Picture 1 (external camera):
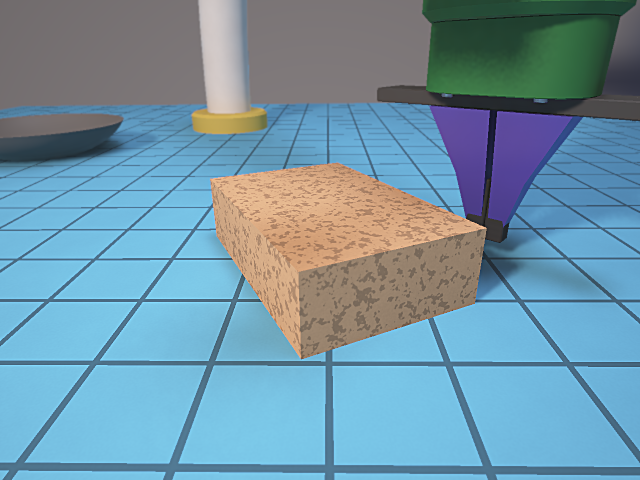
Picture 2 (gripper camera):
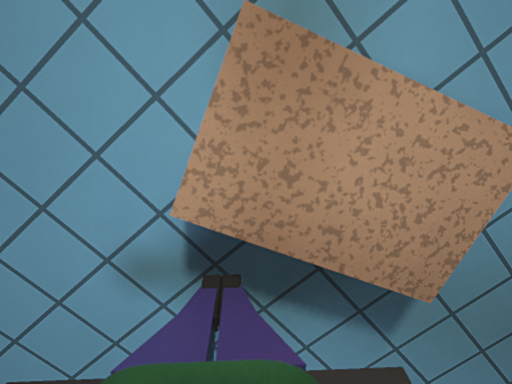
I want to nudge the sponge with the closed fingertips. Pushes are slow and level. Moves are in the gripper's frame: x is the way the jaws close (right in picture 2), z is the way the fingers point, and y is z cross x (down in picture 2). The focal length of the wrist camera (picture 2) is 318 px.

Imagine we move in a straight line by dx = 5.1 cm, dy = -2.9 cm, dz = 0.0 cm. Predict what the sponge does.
It slides, and turns counterclockwise by about 20° (seen from above).
